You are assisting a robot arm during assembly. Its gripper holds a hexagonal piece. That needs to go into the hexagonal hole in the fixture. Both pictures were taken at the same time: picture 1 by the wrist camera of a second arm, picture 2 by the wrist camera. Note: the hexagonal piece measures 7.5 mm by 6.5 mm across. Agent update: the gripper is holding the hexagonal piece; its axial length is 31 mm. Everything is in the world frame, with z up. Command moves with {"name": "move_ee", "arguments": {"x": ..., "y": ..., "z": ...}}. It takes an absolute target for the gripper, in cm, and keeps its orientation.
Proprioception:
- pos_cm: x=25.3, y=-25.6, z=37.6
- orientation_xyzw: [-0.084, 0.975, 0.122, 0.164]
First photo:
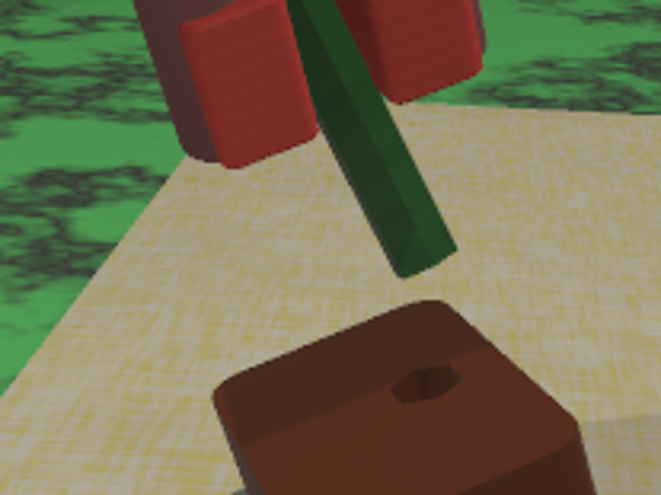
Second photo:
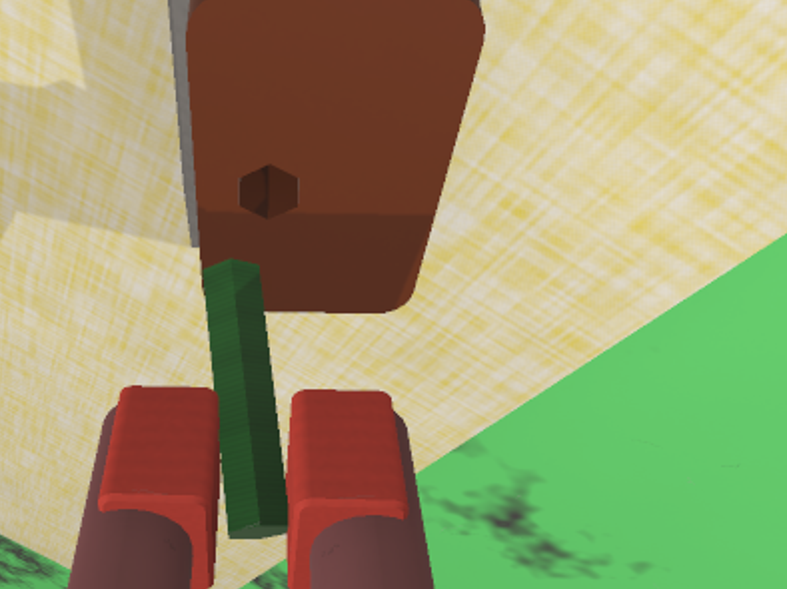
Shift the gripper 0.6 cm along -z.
{"name": "move_ee", "arguments": {"x": 25.3, "y": -25.6, "z": 37.0}}
